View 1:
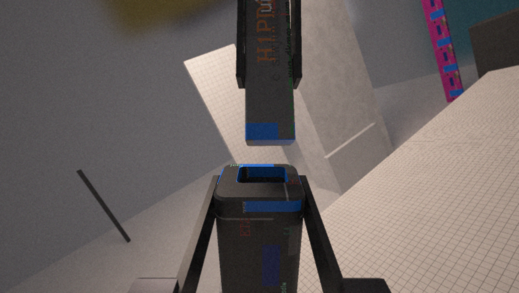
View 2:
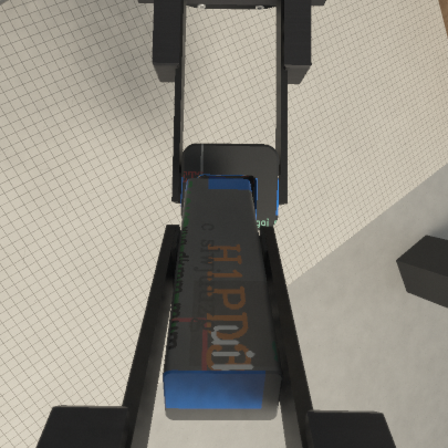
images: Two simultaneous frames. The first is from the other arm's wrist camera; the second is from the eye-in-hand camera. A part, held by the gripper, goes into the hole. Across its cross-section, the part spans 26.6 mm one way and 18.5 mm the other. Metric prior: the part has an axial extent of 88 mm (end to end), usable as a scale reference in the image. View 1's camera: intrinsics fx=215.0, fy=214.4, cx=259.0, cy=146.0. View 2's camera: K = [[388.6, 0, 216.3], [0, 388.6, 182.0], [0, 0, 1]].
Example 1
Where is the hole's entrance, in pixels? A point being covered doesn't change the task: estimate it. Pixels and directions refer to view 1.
(262, 174)

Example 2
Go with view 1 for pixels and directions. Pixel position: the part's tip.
(269, 143)

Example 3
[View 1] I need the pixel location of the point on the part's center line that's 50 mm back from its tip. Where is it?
(267, 61)

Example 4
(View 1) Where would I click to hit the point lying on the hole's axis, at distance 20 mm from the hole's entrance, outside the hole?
(262, 142)

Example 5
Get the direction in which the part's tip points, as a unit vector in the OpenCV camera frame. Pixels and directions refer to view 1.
[0.02, 0.98, -0.17]

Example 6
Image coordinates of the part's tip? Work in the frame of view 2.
(217, 197)

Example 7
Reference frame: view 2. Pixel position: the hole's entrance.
(226, 196)

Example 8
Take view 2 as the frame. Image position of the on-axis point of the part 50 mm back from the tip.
(219, 279)

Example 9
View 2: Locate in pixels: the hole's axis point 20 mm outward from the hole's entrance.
(227, 197)

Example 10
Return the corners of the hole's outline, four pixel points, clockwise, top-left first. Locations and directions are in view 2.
(196, 174), (256, 175), (256, 218), (195, 217)

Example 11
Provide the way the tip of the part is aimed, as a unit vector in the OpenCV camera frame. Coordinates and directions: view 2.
[-0.01, -0.49, 0.87]

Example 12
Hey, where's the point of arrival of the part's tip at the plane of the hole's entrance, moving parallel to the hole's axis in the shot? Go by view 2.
(217, 196)

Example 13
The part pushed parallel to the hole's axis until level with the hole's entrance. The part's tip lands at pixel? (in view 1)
(269, 174)

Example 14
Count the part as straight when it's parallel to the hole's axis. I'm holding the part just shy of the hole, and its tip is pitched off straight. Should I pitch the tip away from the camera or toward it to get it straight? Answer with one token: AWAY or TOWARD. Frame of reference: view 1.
AWAY

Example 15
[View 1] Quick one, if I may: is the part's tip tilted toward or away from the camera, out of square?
Toward

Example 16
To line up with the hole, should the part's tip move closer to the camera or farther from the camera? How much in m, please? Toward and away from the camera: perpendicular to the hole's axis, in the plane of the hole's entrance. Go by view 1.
closer, 0.0002 m

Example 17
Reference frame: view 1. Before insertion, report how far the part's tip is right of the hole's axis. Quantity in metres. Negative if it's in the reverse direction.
0.0041

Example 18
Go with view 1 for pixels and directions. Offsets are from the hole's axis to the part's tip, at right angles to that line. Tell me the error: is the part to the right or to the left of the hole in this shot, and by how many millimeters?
To the right, 4.1 millimeters

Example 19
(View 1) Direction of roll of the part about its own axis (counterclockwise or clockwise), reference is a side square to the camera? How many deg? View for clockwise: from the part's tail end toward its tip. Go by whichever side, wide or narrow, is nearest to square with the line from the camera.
counterclockwise, 2.7°

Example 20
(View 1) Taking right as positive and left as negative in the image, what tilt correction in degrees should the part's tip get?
-1.8°

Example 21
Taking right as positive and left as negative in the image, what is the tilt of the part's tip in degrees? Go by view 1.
1.8°

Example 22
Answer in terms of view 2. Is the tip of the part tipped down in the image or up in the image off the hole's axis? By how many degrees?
up, 30.2°

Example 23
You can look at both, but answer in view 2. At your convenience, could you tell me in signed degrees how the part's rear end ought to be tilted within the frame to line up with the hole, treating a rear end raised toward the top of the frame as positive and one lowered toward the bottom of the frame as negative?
+30.2°
